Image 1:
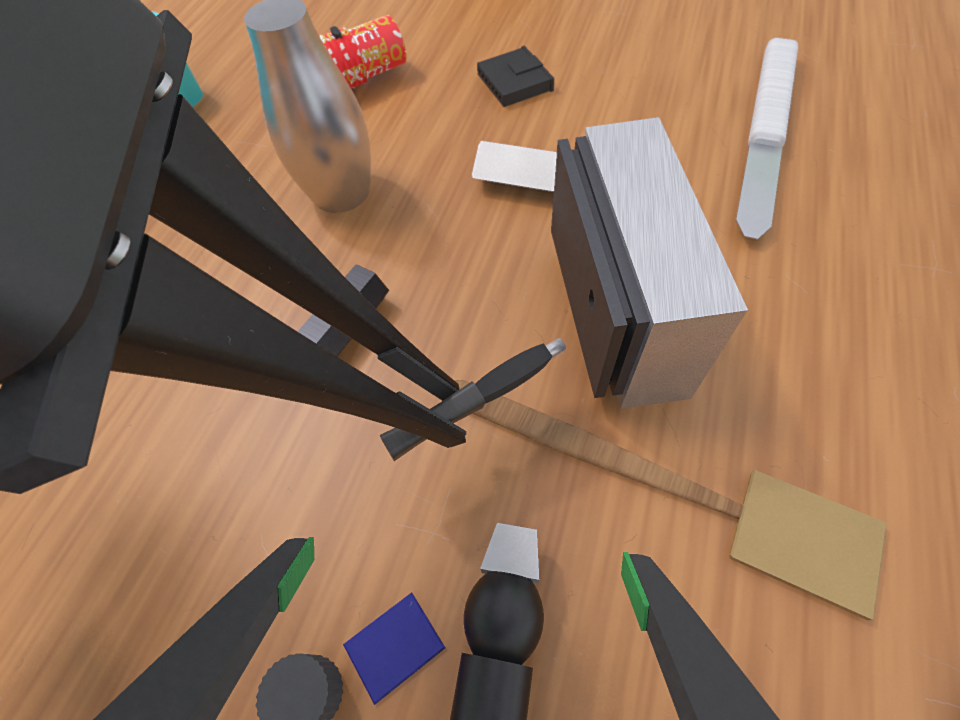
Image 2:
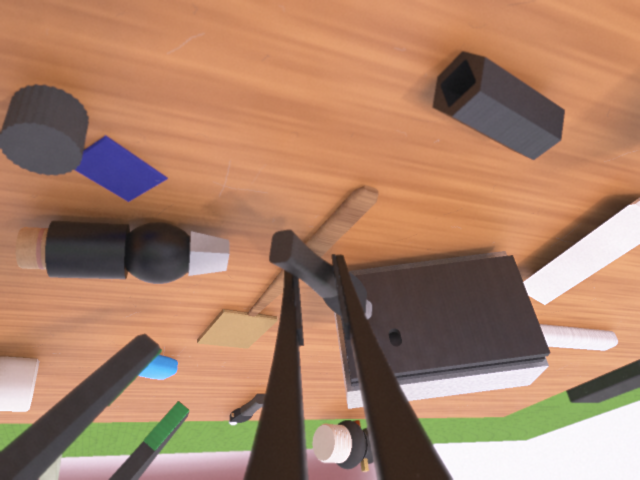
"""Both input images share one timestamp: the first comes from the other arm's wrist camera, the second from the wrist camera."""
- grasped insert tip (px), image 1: (560, 345)
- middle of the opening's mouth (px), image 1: (591, 299)
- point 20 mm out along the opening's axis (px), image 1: (528, 308)
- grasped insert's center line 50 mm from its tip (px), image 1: (424, 426)
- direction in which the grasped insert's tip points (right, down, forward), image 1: [0.84, -0.48, 0.25]
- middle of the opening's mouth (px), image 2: (395, 337)
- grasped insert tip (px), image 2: (366, 310)
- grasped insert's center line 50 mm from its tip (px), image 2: (302, 262)
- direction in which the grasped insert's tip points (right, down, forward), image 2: [0.48, 0.40, 0.78]
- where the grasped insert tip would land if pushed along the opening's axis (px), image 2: (366, 322)
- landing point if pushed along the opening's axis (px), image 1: (595, 340)
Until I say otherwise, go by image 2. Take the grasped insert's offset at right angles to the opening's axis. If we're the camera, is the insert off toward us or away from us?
away from us
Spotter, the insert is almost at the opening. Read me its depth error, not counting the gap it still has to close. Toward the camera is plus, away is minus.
-4.8 mm
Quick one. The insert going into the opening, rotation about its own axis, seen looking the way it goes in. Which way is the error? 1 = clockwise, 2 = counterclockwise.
1
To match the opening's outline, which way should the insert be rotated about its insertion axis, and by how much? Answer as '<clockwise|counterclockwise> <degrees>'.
counterclockwise 14
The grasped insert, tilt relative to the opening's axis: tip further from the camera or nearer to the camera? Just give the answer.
further
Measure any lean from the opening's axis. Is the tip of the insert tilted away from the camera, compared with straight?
Yes
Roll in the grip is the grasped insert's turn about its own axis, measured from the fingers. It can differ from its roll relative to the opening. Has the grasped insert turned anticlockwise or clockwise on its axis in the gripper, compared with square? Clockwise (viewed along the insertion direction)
clockwise
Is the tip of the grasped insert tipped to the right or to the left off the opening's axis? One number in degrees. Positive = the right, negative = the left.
24
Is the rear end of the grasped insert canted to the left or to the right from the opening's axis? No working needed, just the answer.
left
